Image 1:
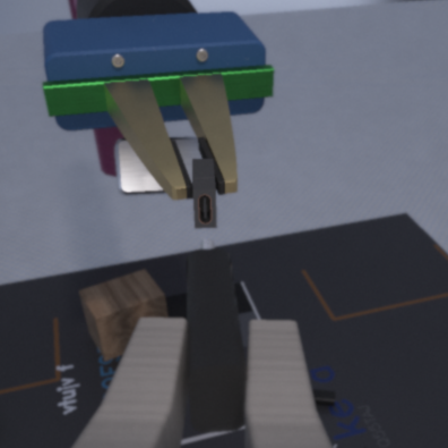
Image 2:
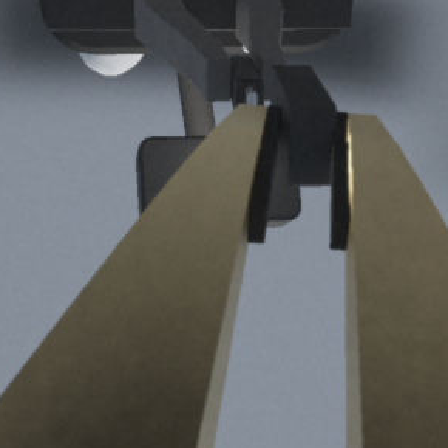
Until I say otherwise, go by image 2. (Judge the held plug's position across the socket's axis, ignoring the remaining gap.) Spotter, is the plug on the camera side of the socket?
No

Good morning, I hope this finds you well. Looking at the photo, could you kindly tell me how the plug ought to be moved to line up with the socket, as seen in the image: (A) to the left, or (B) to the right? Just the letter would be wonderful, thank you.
B

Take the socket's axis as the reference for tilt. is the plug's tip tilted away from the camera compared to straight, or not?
no

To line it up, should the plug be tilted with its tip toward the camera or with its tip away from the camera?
Tilt it 3° with its tip away from the camera.
